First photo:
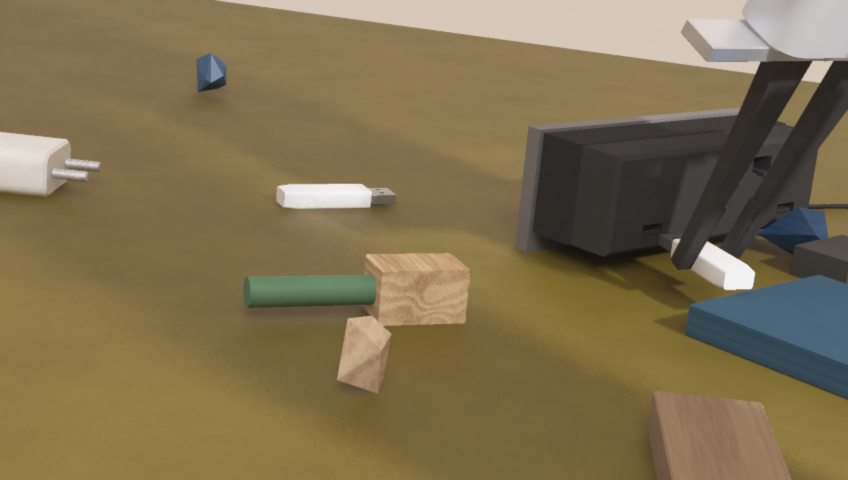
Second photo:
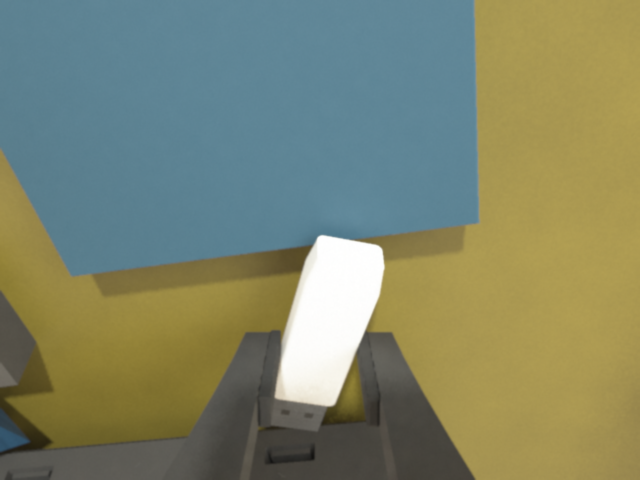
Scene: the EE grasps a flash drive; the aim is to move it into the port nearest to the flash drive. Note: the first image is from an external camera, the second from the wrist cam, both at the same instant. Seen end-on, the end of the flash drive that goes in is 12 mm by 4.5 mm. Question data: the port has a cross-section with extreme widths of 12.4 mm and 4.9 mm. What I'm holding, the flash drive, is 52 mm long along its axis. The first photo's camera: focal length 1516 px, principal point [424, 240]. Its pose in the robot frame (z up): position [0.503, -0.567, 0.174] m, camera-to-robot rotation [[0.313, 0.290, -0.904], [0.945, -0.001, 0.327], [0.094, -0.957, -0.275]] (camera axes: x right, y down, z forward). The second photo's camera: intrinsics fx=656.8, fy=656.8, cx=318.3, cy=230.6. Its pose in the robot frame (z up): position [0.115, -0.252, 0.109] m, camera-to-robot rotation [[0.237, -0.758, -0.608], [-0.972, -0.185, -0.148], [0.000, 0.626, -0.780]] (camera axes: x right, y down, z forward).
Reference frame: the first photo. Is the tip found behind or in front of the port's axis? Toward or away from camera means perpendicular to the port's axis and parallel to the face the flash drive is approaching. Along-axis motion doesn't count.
In front
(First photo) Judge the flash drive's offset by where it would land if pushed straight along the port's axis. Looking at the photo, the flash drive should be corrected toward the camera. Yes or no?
No
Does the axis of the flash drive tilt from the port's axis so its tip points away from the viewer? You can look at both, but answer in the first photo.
Yes
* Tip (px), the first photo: [672, 239]
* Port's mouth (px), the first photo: [652, 229]
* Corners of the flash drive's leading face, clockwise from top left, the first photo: [659, 234], [686, 233], [685, 244], [658, 244]
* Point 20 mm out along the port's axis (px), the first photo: [690, 243]
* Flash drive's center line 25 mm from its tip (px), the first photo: [703, 258]
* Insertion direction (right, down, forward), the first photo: [-0.65, -0.27, 0.71]
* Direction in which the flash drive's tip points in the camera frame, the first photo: [-0.32, -0.29, 0.90]
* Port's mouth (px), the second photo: [289, 453]
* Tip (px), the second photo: [292, 420]
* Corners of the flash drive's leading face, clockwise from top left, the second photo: [267, 408], [317, 415], [317, 432], [265, 425]
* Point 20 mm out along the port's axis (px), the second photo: [274, 403]
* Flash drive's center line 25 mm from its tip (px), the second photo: [316, 349]
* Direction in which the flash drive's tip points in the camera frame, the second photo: [-0.23, 0.76, 0.61]
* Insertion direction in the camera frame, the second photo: [0.15, 0.77, 0.62]
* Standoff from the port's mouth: 13.1 mm
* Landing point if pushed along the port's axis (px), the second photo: [301, 452]
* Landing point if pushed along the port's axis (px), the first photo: [647, 230]
